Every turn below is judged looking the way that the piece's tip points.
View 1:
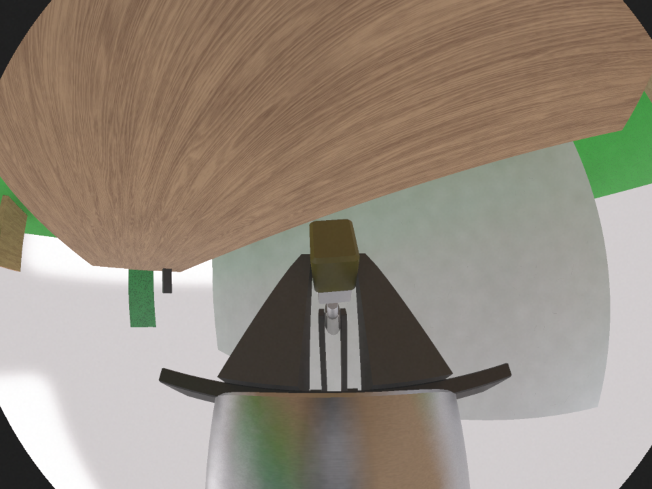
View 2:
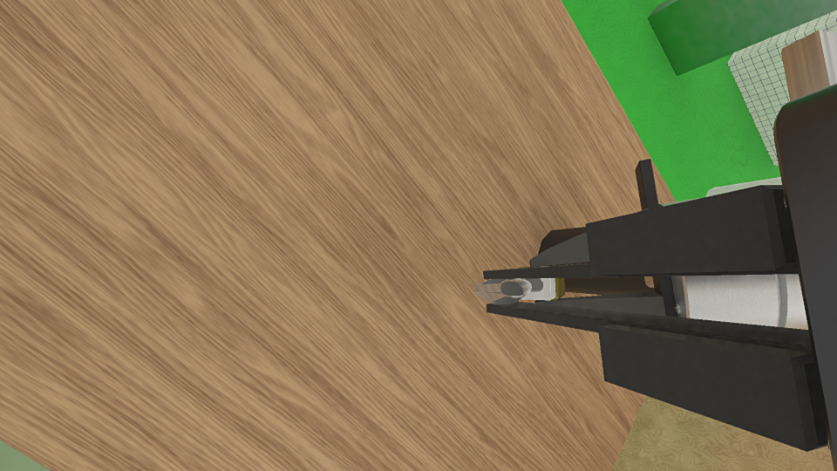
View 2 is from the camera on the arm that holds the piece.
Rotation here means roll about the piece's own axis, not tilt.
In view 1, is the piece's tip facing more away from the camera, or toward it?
Toward
